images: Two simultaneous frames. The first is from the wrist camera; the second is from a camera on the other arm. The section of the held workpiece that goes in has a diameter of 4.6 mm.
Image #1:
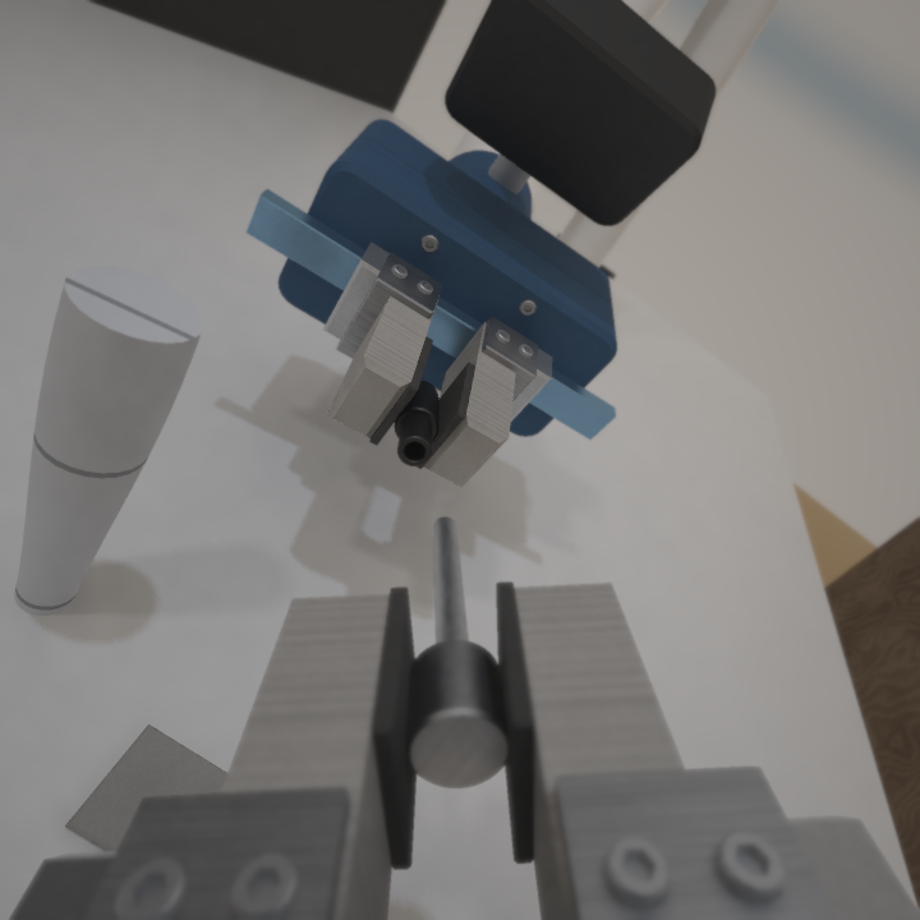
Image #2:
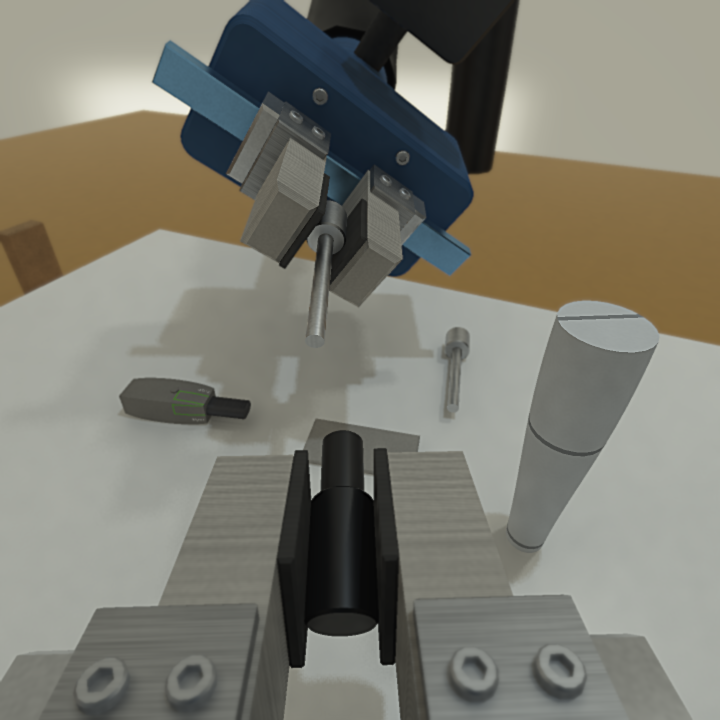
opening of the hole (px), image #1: [414, 452]
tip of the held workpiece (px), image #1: [444, 527]
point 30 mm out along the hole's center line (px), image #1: [408, 527]
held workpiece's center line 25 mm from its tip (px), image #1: [449, 606]
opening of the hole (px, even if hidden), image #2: [342, 441]
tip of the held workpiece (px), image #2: [314, 341]
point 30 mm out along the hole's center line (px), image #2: [343, 339]
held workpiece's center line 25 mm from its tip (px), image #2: [322, 272]
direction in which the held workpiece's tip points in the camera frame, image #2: [-0.01, 0.75, -0.66]
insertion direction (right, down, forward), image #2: [0.03, 0.68, -0.74]
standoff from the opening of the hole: 27.4 mm
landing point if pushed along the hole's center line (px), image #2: [308, 435]
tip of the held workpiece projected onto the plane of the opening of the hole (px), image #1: [443, 459]
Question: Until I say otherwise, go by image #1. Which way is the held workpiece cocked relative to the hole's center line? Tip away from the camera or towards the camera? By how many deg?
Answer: 6.5° away
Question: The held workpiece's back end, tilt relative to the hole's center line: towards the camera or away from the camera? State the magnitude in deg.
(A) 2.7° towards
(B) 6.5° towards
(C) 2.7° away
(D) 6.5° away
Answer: B
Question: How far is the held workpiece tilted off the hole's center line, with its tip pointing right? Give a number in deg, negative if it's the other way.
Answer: -1.0
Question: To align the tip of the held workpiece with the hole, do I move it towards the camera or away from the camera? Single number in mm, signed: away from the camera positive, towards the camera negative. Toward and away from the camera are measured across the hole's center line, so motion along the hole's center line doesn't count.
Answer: -1.6
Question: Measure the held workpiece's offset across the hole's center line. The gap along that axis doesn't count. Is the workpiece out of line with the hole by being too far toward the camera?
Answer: No
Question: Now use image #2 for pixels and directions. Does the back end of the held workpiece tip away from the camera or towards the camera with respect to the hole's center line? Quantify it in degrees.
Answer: 6.3° towards
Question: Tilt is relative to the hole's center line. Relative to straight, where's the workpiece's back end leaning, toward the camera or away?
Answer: It's leaning toward the camera.
